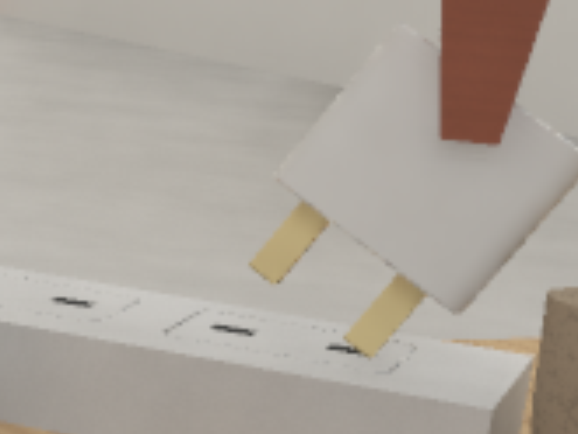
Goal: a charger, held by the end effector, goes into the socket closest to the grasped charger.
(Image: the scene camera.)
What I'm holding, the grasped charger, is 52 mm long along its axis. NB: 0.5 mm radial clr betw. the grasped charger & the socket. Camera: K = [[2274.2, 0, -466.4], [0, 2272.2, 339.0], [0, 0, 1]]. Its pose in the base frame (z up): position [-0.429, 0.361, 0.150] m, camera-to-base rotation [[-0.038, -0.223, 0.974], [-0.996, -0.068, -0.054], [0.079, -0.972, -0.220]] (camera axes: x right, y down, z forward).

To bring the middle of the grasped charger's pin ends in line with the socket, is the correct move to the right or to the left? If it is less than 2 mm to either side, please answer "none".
left

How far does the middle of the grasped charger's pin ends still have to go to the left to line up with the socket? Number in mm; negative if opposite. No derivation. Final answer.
2.5

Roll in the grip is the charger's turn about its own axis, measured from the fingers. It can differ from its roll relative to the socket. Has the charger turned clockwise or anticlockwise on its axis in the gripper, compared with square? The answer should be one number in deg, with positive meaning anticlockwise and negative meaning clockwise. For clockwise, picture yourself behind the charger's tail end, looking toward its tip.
-8

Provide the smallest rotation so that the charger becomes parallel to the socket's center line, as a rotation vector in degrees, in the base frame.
[-29, 9, 0]

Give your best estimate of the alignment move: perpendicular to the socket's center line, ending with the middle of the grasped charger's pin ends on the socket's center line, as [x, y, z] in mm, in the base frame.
[6.9, -0.1, 0.0]

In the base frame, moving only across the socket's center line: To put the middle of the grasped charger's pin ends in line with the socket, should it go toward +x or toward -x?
+x

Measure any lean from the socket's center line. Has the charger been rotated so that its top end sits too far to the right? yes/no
yes

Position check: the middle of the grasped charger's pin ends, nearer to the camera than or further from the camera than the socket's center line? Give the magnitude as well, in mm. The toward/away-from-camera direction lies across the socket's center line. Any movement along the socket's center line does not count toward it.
Can't tell exactly from this view: probably between 15.0 mm nearer and 1.0 mm further. I'd look again from closer, or from another side.
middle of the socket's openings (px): [290, 339]
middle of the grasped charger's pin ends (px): [309, 311]
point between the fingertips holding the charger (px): [468, 135]
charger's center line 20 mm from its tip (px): [379, 228]
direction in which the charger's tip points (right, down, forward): [-0.55, 0.77, 0.31]
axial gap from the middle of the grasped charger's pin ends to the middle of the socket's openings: 7.0 mm
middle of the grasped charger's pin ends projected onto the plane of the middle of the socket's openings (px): [303, 347]
